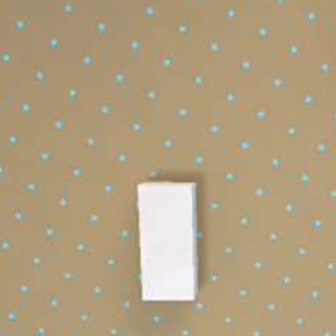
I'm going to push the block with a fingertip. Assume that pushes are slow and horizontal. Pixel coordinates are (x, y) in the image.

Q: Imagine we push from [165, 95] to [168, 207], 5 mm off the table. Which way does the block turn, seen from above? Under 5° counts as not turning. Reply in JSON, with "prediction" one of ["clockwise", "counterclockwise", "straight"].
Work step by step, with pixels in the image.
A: In the image, it goes mostly down.
The center of mass is at [169, 240].
The push's line passes through the center of mass.
Pushing down, through the center of mass, slides it with almost no turn.
Answer: {"prediction": "straight"}
